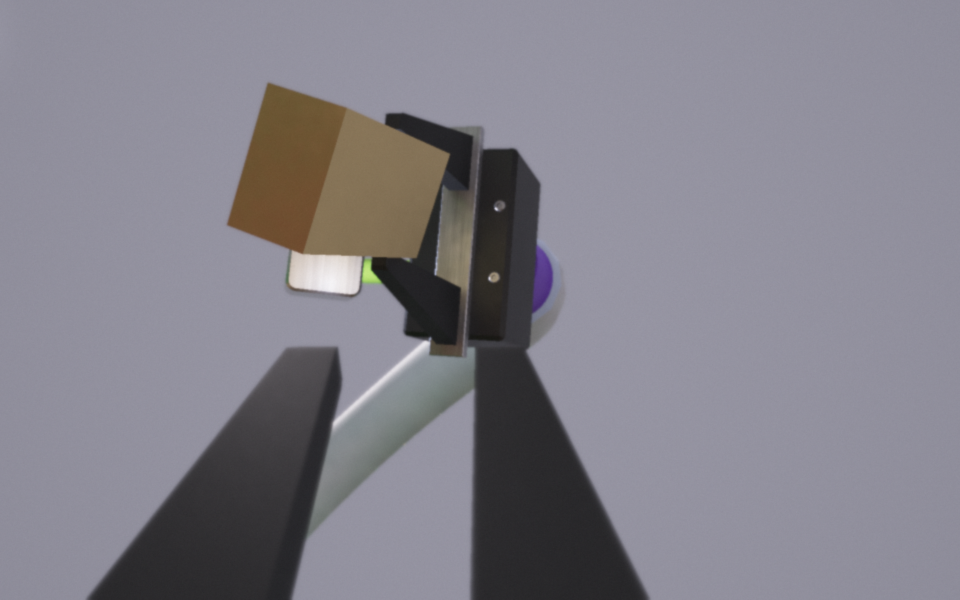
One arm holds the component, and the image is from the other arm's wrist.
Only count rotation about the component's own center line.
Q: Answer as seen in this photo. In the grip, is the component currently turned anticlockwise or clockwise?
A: clockwise
